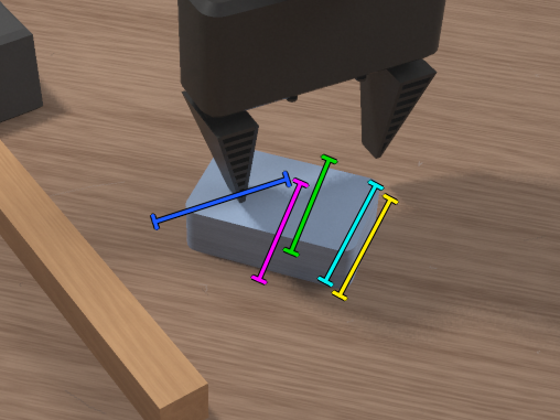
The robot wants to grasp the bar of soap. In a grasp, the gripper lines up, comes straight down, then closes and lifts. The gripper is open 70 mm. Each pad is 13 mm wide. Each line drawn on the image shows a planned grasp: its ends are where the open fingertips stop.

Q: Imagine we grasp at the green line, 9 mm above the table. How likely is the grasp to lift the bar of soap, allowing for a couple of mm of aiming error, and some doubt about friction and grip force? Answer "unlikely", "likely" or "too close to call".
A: unlikely
